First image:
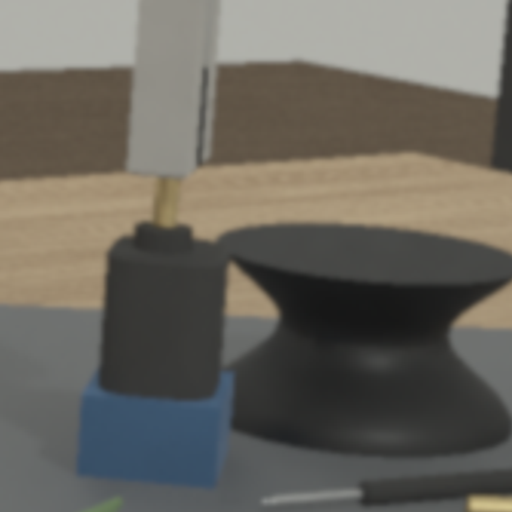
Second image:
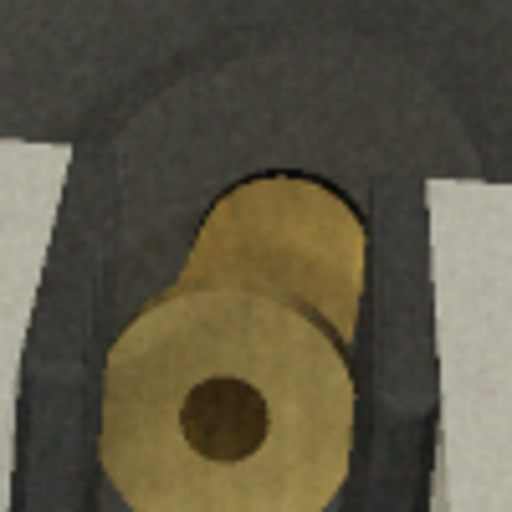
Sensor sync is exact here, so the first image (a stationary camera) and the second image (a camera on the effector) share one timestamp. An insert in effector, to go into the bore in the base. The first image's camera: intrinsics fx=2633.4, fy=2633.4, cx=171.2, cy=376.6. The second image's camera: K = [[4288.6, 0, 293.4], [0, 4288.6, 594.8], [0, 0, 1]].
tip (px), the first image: [163, 224]
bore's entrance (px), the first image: [164, 226]
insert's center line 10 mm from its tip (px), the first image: [167, 186]
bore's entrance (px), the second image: [283, 258]
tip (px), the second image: [281, 262]
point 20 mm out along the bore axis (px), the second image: [275, 420]
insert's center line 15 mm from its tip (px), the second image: [241, 373]
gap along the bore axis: 0.4 mm
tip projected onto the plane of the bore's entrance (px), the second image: [282, 259]
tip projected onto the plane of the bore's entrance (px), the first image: [163, 226]
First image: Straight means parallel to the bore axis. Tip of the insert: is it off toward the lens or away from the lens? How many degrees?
Toward the lens, 4°
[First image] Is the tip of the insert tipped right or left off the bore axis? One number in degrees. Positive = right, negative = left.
-1
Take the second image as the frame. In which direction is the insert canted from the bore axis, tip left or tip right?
right
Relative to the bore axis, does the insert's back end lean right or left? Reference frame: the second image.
left
